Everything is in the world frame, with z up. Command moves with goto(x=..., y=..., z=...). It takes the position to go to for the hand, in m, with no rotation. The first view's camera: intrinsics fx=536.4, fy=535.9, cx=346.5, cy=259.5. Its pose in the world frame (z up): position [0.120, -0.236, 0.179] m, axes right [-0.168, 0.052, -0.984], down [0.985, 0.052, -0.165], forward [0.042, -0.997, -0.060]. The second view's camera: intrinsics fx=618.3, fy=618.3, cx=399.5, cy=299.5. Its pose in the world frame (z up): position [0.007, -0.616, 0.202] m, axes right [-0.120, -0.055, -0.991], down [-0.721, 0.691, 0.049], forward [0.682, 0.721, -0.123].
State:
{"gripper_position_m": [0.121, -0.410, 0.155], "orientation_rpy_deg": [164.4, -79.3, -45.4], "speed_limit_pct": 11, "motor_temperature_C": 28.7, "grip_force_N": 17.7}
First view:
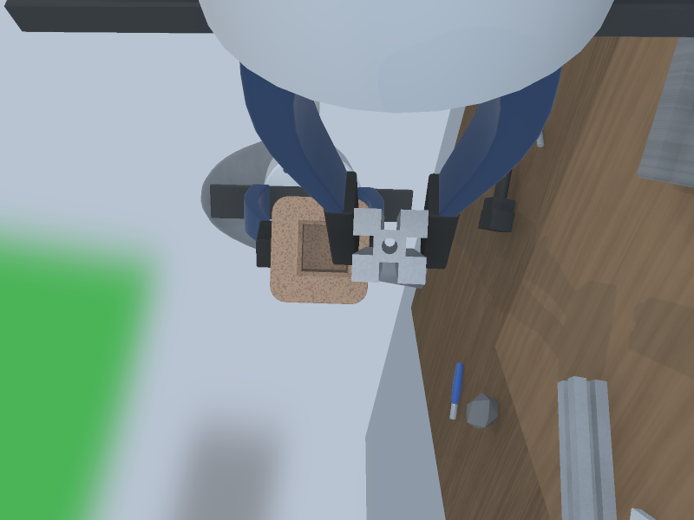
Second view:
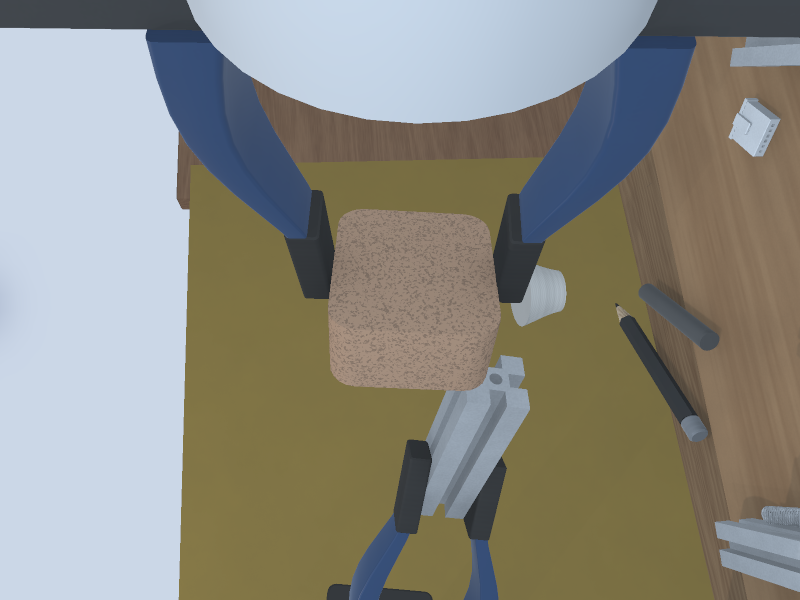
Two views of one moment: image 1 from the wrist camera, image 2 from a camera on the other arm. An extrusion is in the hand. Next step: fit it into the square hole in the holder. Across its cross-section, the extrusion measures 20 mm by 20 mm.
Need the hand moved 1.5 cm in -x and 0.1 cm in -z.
goto(x=0.106, y=-0.410, z=0.154)
